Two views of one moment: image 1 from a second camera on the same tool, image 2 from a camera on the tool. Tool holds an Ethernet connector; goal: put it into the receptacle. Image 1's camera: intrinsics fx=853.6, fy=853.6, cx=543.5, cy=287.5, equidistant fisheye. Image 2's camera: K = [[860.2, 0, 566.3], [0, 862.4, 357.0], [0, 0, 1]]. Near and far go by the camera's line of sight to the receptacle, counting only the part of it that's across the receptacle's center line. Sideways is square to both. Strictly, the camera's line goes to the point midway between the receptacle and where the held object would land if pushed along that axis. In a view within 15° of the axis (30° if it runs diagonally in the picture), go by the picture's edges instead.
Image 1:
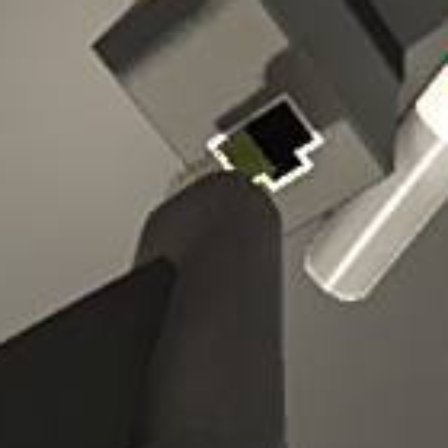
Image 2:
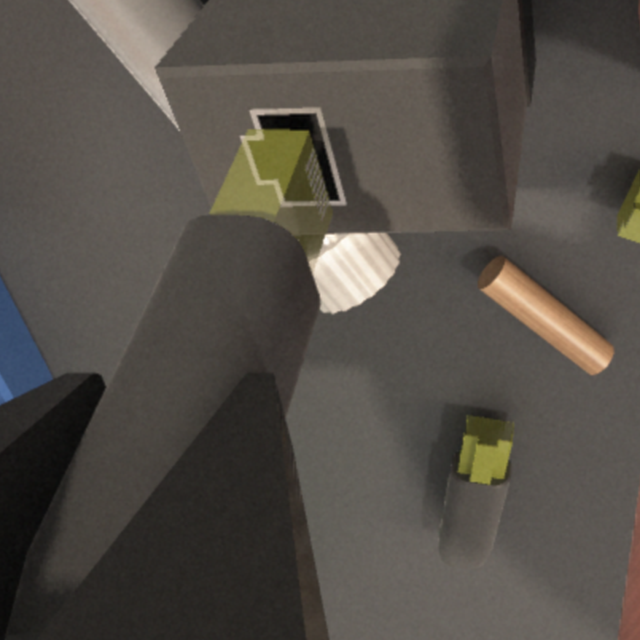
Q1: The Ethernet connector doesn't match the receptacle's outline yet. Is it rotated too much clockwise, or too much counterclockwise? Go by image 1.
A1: It's rotated too much clockwise.
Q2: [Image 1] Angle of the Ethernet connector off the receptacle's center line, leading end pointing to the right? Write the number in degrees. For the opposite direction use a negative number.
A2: -6
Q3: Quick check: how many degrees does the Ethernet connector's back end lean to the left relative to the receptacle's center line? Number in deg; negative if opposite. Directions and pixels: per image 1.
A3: -6
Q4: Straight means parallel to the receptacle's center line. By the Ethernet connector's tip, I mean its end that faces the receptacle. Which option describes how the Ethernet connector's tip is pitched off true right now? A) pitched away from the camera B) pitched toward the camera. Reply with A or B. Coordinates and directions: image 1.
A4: A
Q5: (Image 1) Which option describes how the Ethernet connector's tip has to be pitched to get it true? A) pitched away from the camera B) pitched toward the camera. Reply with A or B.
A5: B
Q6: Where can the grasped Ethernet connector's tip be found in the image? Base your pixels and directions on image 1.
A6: [221, 172]
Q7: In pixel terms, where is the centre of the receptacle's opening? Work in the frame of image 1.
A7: [264, 142]
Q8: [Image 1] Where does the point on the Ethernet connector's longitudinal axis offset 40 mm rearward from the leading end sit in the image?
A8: [193, 369]
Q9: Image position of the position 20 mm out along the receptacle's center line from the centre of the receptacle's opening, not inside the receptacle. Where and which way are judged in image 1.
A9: [237, 218]
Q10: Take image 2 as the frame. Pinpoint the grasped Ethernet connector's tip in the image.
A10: [293, 171]
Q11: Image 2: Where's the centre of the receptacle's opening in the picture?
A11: [300, 159]
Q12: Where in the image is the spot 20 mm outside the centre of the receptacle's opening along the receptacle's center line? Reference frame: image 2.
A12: [252, 260]
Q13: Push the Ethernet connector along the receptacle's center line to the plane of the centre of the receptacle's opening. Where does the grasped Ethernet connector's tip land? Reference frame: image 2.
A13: [311, 132]
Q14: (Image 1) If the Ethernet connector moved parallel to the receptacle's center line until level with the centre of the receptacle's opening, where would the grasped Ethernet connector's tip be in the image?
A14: [234, 142]
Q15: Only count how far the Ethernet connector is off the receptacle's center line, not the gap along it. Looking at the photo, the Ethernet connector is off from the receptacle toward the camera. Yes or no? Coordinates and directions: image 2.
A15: Yes
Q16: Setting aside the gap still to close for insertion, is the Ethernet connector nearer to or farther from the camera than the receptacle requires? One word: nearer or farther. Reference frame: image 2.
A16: nearer
